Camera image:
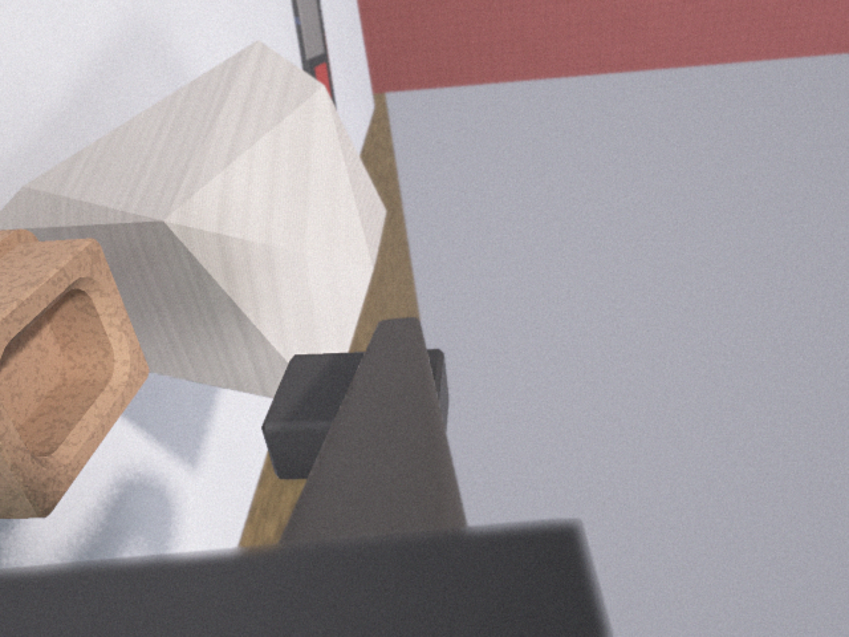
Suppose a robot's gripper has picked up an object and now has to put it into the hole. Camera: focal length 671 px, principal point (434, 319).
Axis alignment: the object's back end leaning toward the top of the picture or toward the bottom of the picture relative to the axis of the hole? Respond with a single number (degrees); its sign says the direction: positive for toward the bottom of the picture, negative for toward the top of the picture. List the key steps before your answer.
Leading end at (283, 414)
20 mm back along its center line: (428, 409)
If it were straight, that would be at (428, 409)
The difference has a component of 0.1 px toward the bottom of the picture
At about 7.55 px/mm, that's 0.1 / 7.55 = 0.0 mm
Its back end leans asin(0.0 / 20) = 0° that way
=> 0
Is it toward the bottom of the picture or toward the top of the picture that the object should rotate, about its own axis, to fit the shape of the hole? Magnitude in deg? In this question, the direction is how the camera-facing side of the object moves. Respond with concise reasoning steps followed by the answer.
Across its leading end, its midline runs from (276, 390) to (290, 437)
Matched to the hole, that would run from (276, 390) to (290, 437)
So it's rolled about 0°
=> 0°
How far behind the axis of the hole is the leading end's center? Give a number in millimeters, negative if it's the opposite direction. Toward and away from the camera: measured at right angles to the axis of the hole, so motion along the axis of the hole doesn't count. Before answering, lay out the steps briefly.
Leading end at (283, 414), hole at (73, 368)
Gap along the axis ≈ 29.0 mm
Pushed straight in, it lands at (85, 420)
Its miss has a component of 12.6 px away from the viewer
Scale that way ≈ 4.55 px/mm
Offset = 12.6 / 4.55 = 2.8 mm
=> 2.8
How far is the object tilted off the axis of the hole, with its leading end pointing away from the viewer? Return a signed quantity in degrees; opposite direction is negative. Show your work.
If it were straight, the object would be seen about 71° from end-on
It's seen about 71° from end-on
Its back end leans 71 - 71 = 0°
=> 0
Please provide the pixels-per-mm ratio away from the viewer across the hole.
4.7
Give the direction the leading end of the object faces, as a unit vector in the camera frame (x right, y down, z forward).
[-0.99, 0.05, 0.11]
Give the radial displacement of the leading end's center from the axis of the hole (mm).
7.9 mm
